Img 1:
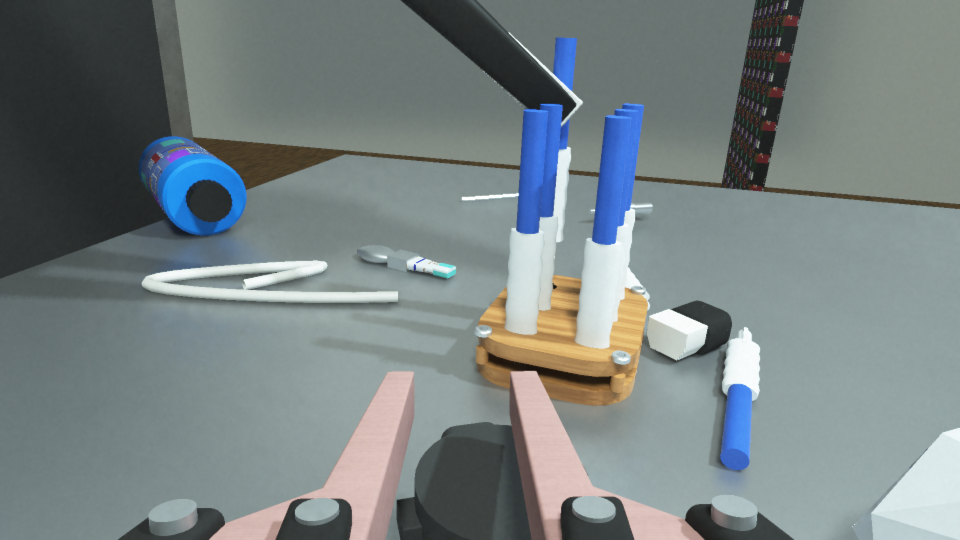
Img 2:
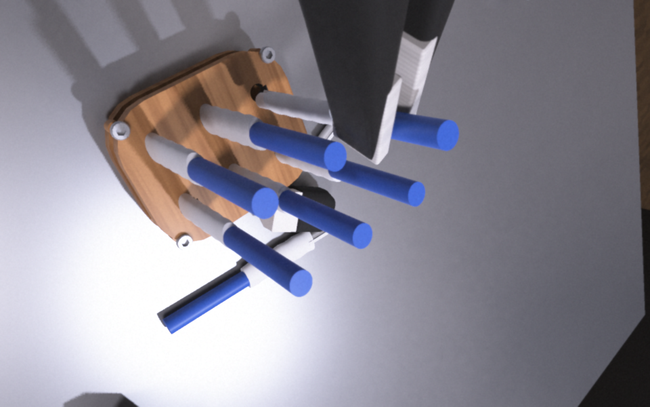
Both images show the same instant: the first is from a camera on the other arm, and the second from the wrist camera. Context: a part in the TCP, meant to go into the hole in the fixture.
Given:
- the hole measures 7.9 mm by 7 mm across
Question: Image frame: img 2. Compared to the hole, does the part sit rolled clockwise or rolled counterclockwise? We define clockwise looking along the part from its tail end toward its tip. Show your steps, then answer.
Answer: Across its tip, its midline runs from (258, 108) to (265, 91)
Matched to the hole, that would run from (254, 104) to (268, 96)
So it's rolled about 40° counterclockwise
=> Counterclockwise
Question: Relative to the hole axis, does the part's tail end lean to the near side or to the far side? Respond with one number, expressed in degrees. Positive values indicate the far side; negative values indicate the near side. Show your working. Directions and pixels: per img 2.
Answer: If it were straight, the part would be seen about 30° from end-on
It's seen about 30° from end-on
Its tail end leans 30 - 30 = 0°
=> 0
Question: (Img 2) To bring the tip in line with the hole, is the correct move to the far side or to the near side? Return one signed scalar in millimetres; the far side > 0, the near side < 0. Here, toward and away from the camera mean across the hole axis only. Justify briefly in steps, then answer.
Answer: Img 2: tip at (261, 100), hole at (258, 92)
Img 1: tip at (547, 266), hole at (548, 286)
Let g be the gap along the axis, d the offset away from img 2's camera, and s the offset downward in img 2
s ≈ 2.6 mm
In img 2 it looks 1.8 mm out along the axis: 0.49 g + 0.87 d - 0.01 s = 1.8
In img 1 it looks 8.9 mm out along the axis: 0.93 g + 0.26 d - 0.27 s = 8.9
Solving: g = 11.6 mm, d = -4.4 mm
=> 4.4
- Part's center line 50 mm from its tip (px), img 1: (556, 154)
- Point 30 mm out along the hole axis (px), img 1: (553, 224)
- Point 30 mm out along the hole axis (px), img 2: (297, 99)
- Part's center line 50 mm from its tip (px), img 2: (338, 114)
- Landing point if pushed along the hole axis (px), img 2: (248, 97)
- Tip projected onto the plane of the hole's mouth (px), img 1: (545, 290)
